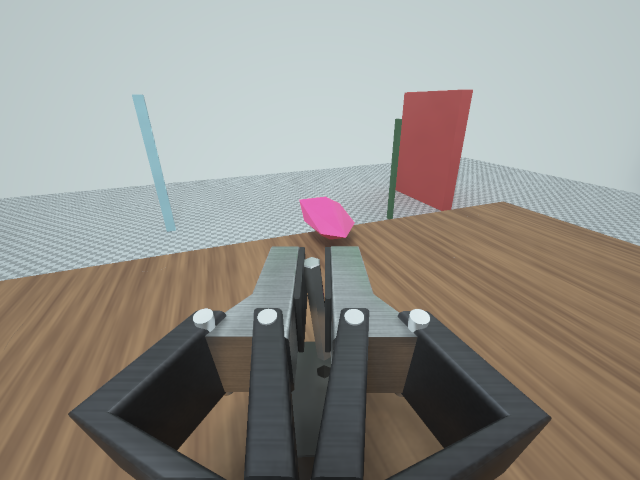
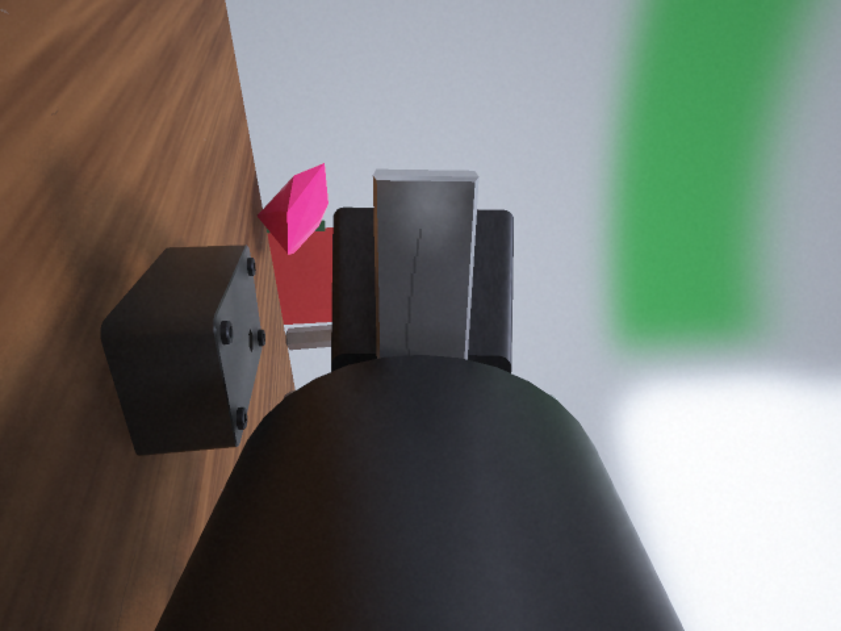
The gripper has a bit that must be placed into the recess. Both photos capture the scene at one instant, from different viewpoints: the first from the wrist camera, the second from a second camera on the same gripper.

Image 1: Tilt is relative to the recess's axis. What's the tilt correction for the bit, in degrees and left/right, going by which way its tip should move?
5° left

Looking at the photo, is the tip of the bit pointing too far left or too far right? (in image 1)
It's pointing too far right.

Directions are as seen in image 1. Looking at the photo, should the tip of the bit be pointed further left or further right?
It should be pointed further left.

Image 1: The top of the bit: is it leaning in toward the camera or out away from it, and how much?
In toward the camera, 7 degrees

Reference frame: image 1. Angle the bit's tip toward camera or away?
toward

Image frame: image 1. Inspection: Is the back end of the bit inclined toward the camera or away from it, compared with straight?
The back end is inclined 7° toward the camera.
